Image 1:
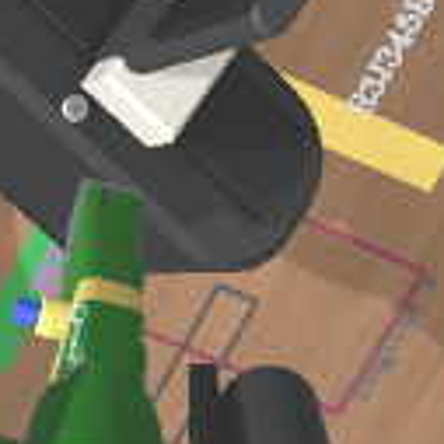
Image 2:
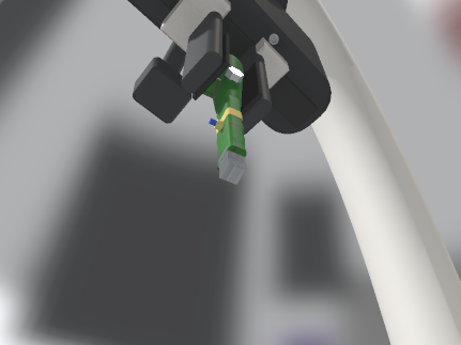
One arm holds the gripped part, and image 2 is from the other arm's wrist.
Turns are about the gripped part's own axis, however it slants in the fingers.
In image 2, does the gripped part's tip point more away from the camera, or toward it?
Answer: Toward

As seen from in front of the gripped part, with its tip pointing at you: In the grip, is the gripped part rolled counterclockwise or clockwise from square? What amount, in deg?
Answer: 17° counterclockwise

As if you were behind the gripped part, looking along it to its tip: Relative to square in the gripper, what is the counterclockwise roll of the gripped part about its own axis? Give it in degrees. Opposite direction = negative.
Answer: -17
